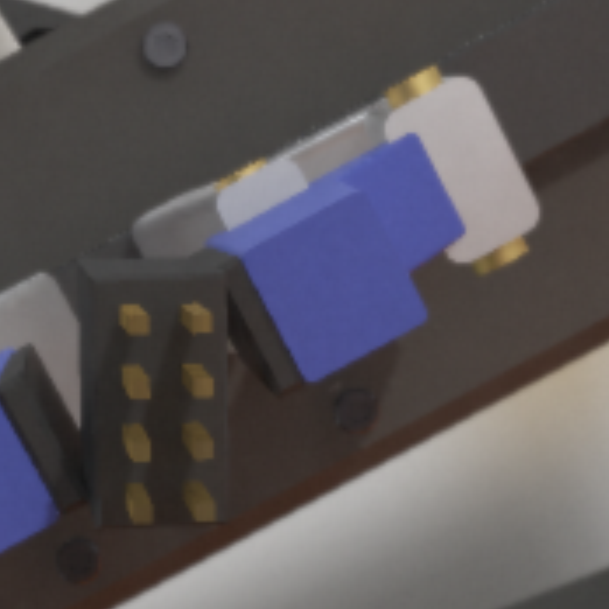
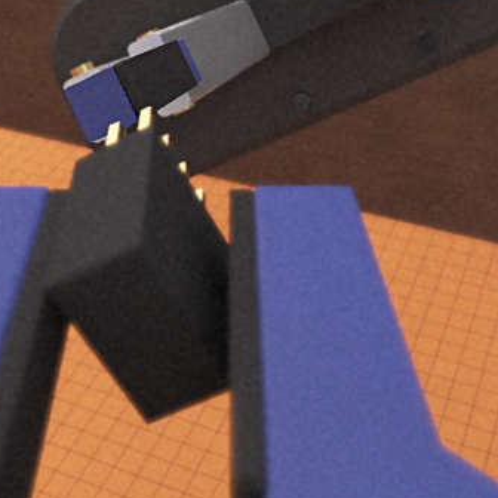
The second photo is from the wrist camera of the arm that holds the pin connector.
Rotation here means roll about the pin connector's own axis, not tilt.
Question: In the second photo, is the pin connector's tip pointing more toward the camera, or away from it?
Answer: Away
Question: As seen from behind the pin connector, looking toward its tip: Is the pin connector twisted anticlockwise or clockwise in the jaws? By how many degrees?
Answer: Anticlockwise, 27°
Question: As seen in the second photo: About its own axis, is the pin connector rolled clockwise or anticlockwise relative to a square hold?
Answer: Anticlockwise
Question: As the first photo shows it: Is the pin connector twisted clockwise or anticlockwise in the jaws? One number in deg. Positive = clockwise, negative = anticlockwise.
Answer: 27
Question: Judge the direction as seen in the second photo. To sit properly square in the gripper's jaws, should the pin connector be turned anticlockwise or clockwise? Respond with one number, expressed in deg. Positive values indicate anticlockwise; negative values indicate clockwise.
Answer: -27
